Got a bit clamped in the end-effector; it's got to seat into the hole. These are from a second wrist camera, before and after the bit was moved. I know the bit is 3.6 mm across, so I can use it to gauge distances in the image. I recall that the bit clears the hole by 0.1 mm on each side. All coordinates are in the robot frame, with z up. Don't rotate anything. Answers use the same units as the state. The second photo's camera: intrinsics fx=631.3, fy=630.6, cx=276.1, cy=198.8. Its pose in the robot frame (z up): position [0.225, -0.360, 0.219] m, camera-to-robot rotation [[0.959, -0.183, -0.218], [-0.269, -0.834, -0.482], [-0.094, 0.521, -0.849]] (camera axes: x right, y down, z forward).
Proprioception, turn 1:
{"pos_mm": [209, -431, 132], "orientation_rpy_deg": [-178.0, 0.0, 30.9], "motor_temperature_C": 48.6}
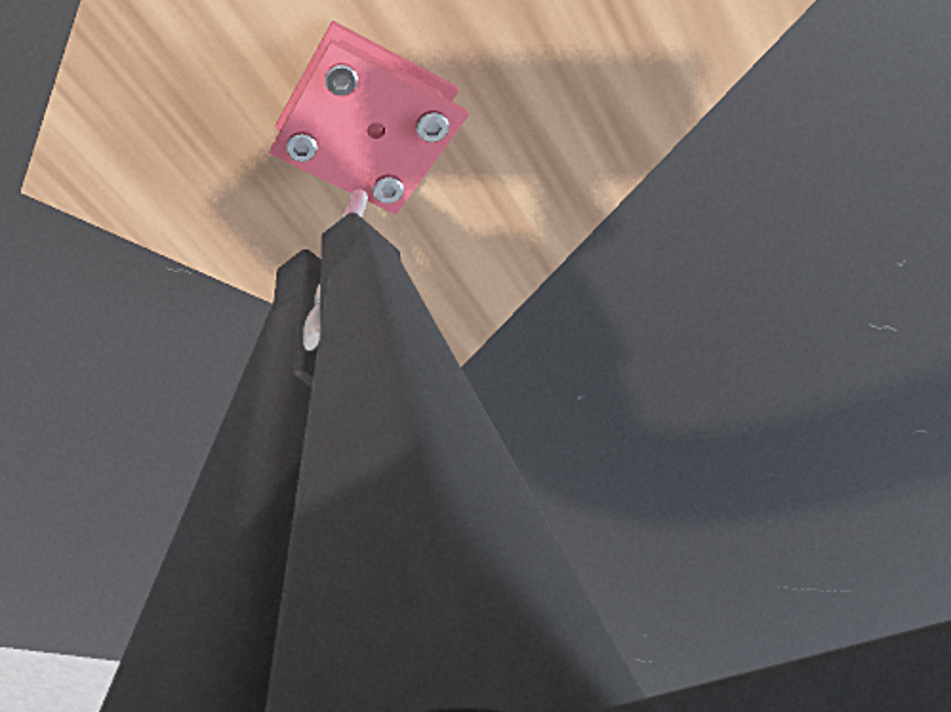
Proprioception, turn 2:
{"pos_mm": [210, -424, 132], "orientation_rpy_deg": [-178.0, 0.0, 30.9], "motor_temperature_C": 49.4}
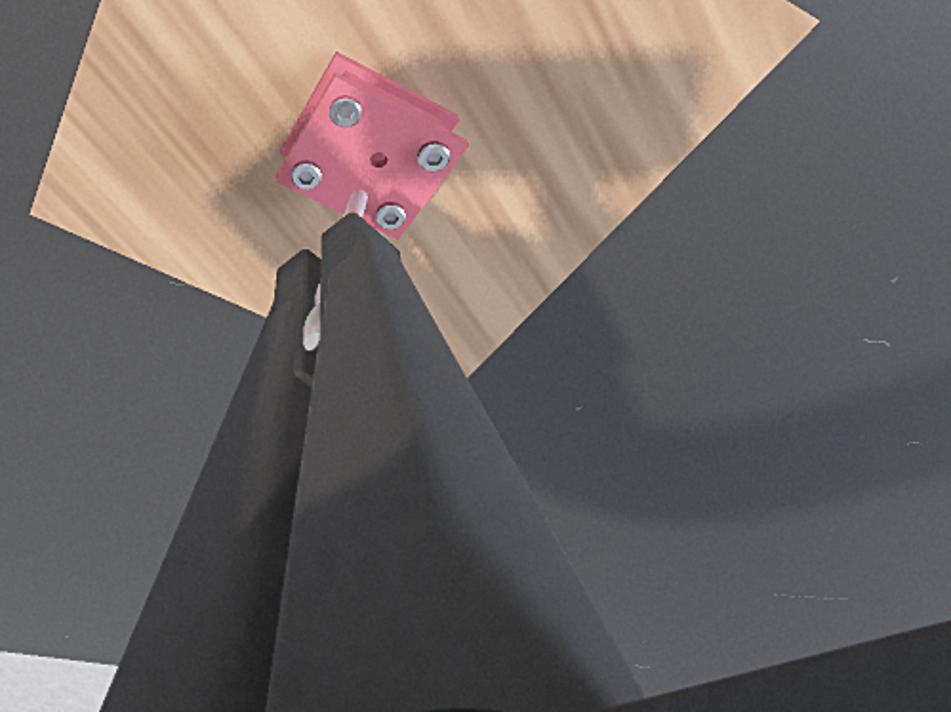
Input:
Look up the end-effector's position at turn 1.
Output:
[209, -431, 132]
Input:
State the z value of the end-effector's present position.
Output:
132
